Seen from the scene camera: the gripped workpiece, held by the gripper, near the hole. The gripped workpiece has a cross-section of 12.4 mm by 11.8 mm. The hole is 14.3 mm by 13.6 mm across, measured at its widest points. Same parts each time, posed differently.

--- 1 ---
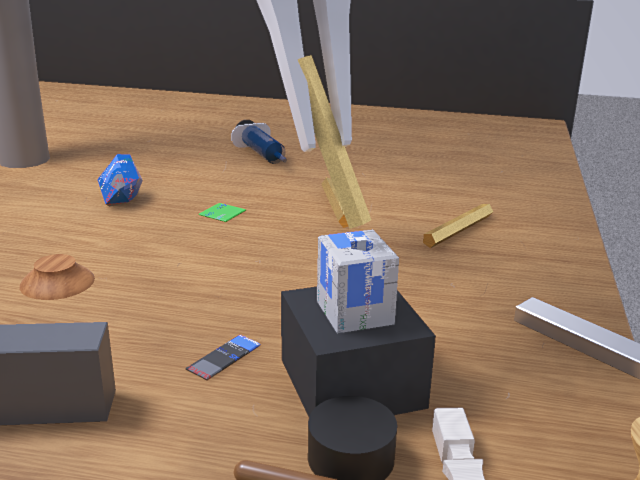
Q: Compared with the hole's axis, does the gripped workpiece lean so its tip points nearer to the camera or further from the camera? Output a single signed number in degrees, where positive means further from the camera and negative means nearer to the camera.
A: -16

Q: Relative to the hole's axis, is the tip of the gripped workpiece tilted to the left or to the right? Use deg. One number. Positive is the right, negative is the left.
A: 23

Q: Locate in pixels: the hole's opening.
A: (362, 245)

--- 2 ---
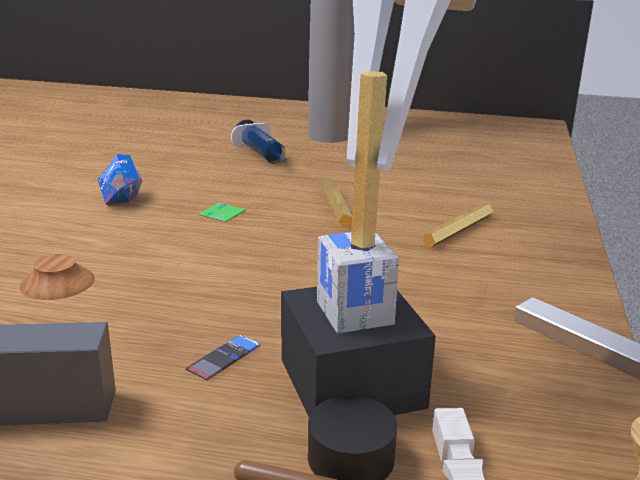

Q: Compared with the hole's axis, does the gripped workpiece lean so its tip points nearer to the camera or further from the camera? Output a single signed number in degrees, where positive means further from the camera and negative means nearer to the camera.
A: -1

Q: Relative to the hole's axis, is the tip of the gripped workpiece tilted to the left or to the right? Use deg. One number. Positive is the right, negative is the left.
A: -1

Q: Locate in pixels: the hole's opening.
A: (362, 245)
